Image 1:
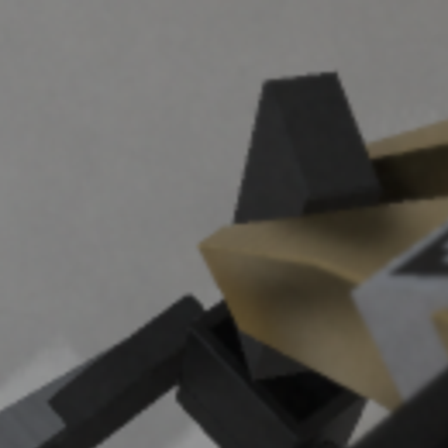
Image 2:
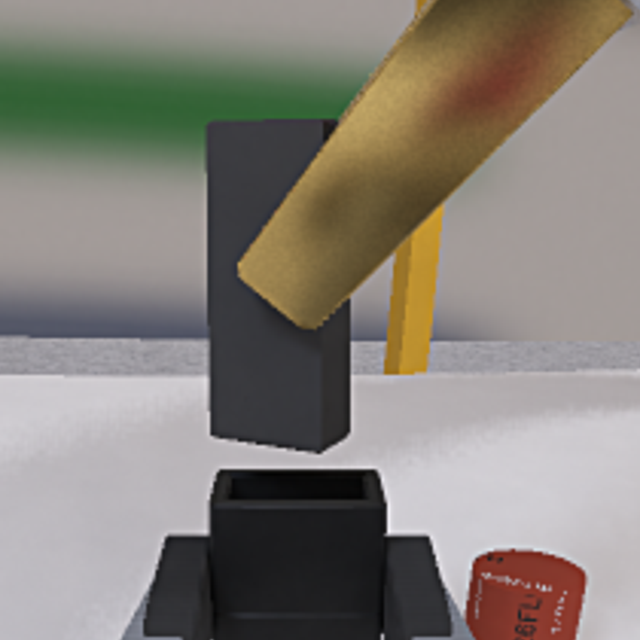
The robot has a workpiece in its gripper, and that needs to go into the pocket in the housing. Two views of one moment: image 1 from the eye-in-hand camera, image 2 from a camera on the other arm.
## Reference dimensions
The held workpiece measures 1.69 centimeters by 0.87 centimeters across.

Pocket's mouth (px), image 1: (282,352)
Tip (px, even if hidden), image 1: (266,322)
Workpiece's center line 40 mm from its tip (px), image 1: (318,145)
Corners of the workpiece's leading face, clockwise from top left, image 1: (224,278), (277,270), (309,368), (254,378)
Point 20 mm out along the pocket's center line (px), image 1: (306,279)
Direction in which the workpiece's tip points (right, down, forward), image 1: [-0.06, 0.55, 0.83]
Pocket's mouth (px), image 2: (297,486)
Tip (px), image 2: (279,438)
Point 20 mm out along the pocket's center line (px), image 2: (297,346)
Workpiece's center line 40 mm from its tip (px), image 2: (278,140)
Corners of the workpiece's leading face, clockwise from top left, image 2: (214,437), (243,424), (345,438), (319,453)
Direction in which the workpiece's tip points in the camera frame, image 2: [0.00, 0.99, 0.14]
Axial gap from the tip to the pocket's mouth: 0.0077 m
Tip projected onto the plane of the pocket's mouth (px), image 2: (280,491)
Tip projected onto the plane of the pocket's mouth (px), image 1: (258,349)
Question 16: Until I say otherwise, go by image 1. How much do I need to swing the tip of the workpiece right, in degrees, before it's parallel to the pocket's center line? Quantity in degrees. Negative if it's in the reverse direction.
0
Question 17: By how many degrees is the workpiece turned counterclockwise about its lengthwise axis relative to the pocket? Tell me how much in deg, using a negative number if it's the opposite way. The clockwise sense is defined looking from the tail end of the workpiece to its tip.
-27
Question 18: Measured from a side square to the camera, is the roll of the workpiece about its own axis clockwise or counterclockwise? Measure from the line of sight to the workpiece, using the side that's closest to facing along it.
Counterclockwise
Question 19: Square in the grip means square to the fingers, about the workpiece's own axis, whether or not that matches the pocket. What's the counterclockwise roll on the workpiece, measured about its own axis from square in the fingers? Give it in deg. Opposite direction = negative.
-27
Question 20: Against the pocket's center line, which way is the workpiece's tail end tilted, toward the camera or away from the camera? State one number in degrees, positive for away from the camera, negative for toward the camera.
0
